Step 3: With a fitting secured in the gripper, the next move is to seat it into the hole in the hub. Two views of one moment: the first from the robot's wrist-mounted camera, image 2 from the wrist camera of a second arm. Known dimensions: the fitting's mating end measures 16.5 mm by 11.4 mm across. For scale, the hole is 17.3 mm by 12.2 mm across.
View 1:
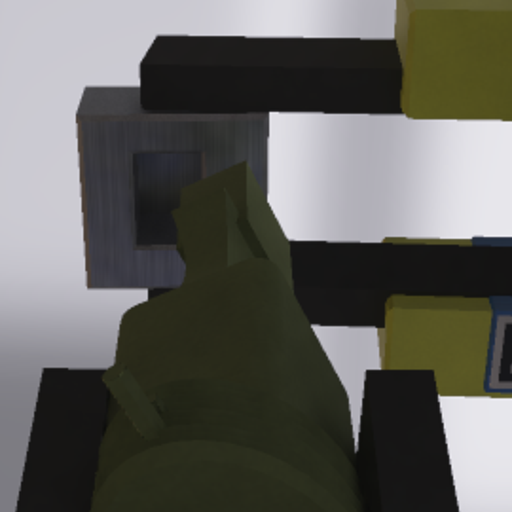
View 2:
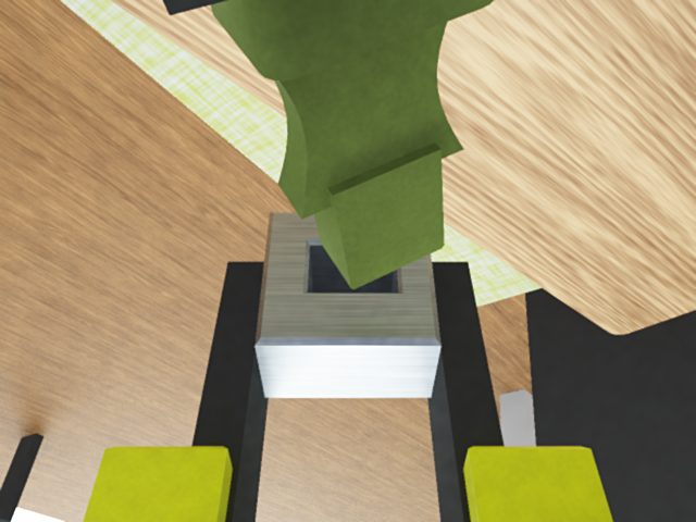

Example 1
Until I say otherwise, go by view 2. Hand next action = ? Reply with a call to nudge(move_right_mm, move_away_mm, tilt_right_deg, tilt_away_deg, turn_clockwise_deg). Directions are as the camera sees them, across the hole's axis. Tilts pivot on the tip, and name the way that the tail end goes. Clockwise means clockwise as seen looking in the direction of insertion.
nudge(-5.0, 11.3, 8, -1, 26)
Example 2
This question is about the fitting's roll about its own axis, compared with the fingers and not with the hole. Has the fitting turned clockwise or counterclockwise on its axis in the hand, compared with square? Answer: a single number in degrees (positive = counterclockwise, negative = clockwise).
26
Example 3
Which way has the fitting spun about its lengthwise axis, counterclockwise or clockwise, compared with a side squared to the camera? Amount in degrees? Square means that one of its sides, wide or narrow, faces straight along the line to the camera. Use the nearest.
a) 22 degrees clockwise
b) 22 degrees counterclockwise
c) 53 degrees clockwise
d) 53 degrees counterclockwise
b
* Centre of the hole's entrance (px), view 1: [168, 201]
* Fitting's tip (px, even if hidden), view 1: [236, 213]
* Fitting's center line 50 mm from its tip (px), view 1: [237, 405]
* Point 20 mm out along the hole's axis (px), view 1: [165, 244]
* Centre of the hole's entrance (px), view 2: [352, 265]
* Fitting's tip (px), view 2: [381, 247]
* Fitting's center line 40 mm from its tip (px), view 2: [349, 12]
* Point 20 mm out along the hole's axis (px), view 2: [353, 190]
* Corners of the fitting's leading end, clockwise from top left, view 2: [324, 246], [407, 209], [441, 248], [353, 289]
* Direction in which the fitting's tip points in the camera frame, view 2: [0.13, 0.67, 0.73]
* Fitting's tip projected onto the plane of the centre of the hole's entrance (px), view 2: [378, 313]
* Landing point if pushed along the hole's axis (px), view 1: [232, 176]
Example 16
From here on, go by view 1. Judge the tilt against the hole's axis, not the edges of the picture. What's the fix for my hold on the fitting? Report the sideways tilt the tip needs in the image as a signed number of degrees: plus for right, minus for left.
-2°
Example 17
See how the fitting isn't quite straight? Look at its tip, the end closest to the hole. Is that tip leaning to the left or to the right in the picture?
Right
